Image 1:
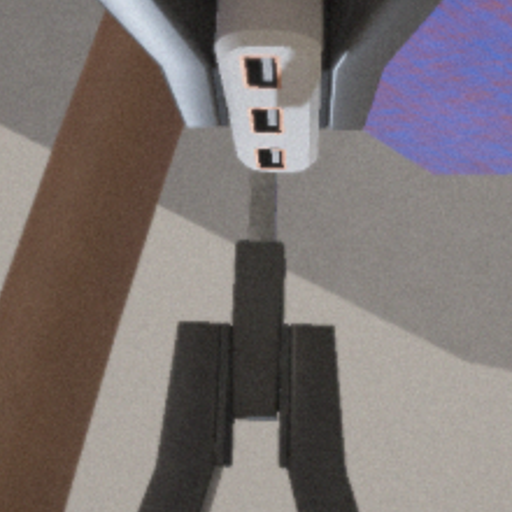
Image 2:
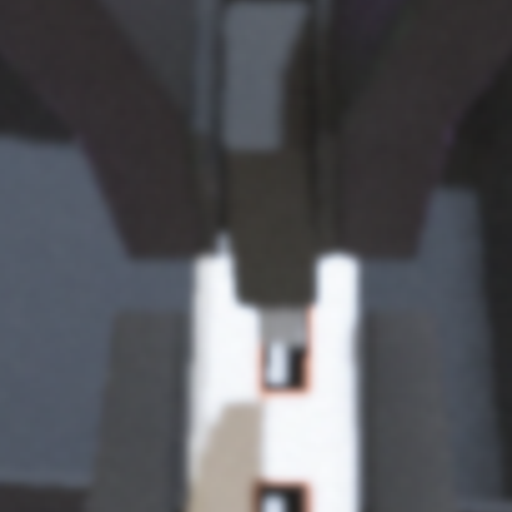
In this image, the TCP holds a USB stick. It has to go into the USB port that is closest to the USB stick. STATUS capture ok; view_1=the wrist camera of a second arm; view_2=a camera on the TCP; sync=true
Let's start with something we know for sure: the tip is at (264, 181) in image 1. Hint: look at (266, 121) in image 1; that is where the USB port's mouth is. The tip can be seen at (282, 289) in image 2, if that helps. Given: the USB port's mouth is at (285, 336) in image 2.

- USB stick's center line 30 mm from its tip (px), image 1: (257, 360)
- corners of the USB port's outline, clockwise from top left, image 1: (250, 108), (279, 108), (281, 133), (254, 132)
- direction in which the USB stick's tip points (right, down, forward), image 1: [0.02, -0.95, 0.32]
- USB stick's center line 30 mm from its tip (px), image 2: (271, 131)
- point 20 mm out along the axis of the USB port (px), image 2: (279, 246)
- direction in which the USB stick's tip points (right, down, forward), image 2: [0.03, 0.42, 0.91]
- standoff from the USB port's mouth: 10.9 mm
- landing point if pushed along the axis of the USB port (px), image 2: (285, 336)
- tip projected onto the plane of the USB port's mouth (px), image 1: (266, 121)
